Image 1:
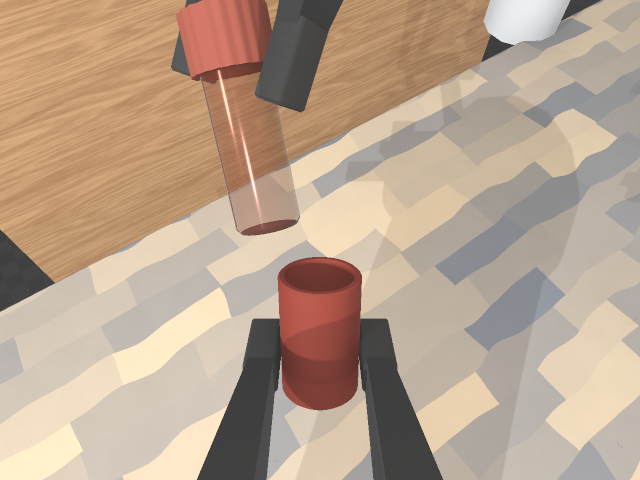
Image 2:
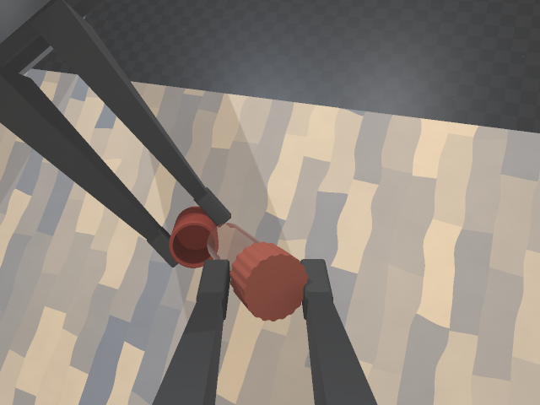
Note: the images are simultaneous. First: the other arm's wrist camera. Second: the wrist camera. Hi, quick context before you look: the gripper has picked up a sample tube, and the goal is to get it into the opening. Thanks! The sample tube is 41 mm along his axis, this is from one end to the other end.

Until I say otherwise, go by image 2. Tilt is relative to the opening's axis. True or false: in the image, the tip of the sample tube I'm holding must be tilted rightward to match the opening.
True
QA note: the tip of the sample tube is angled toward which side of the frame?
Left
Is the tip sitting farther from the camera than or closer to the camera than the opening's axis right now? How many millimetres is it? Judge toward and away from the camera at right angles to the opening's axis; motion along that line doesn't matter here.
Closer, 3 mm
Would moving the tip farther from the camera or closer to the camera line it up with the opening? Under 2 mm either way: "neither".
Farther
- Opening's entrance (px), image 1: (319, 274)
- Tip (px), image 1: (269, 227)
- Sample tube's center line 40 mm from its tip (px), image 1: (222, 14)
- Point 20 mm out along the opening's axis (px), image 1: (319, 176)
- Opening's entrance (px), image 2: (194, 245)
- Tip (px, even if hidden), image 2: (226, 241)
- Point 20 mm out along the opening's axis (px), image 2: (191, 264)
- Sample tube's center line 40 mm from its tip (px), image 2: (276, 287)
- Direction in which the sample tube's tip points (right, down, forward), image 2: [-0.39, -0.17, 0.90]
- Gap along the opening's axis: 8 mm
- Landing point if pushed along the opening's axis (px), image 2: (224, 235)
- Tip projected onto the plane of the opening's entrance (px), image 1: (271, 264)
